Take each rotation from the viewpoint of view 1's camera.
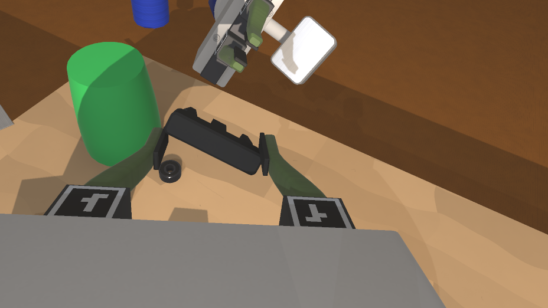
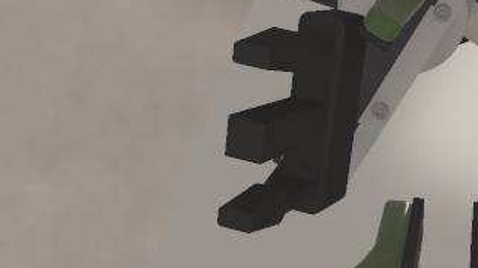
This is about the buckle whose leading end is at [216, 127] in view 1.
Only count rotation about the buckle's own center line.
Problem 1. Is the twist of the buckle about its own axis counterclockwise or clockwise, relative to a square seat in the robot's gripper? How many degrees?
Clockwise, 24°
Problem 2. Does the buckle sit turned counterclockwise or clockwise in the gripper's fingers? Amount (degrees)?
Clockwise, 24°
